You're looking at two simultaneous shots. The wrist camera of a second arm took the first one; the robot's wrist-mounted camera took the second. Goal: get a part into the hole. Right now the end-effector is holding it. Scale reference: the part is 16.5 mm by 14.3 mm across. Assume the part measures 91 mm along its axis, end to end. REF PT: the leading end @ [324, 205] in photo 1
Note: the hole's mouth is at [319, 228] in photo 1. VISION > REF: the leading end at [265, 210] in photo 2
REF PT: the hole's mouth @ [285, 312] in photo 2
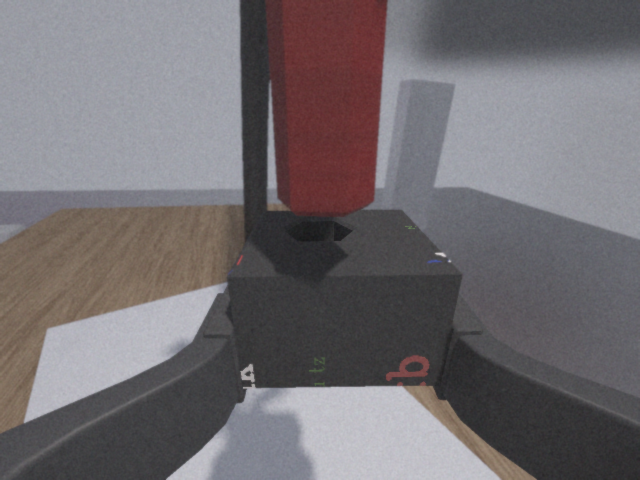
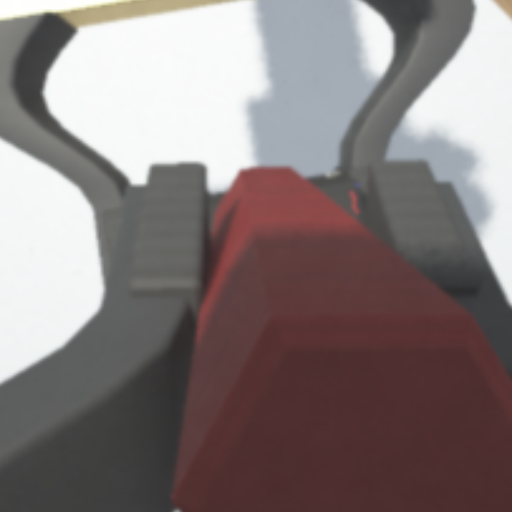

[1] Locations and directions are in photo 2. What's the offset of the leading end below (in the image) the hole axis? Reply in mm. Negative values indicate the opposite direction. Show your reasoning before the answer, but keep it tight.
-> Leading end at [265, 210], hole at [285, 312]
Gap along the axis ≈ 11.4 mm
Pushed straight in, it lands at [262, 203]
Its miss has a component of 108.1 px up in the image
Scale that way ≈ 5.76 px/mm
Offset = 108.1 / 5.76 = 18.8 mm
Answer: -18.8
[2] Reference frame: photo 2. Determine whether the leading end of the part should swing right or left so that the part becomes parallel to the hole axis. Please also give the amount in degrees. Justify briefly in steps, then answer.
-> Leading end at [265, 210]
50 mm back along its center line: [292, 278]
If it were straight, that would be at [290, 266]
The difference has a component of 1.1 px right
At about 10.54 px/mm, that's 1.1 / 10.54 = 0.1 mm
Its rear end leans asin(0.1 / 50) = 0° that way
Answer: 0 degrees
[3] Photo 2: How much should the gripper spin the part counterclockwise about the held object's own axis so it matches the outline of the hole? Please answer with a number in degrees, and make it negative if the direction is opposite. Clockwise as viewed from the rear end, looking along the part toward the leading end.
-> 9
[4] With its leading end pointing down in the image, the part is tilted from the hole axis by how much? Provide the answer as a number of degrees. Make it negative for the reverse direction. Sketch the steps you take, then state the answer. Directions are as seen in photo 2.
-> Leading end at [265, 210]
50 mm back along its center line: [292, 278]
If it were straight, that would be at [290, 266]
The difference has a component of 12.6 px down in the image
At about 10.83 px/mm, that's 12.6 / 10.83 = 1.2 mm
Its rear end leans asin(1.2 / 50) = 1° that way, so its leading end points up in the image
Answer: -1
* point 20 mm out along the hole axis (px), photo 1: [318, 143]
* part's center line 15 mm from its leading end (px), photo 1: [324, 109]
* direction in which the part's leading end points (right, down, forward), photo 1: [0.01, 0.93, 0.36]
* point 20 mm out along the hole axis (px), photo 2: [295, 344]
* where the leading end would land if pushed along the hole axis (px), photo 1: [324, 265]
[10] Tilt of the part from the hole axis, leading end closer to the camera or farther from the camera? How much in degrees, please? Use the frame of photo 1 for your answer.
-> 1 degree closer
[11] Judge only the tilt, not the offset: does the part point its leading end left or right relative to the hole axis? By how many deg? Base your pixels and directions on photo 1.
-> 0 degrees
